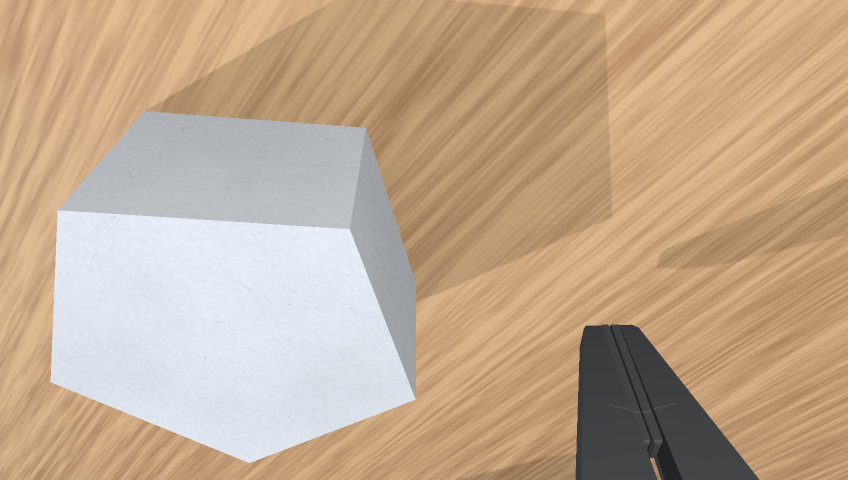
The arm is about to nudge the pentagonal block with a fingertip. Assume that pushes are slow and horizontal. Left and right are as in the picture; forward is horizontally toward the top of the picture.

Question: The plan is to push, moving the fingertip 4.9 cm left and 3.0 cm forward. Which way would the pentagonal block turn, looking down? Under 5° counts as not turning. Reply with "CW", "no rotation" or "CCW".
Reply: CCW

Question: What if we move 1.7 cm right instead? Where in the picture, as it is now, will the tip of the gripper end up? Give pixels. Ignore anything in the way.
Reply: [700, 331]
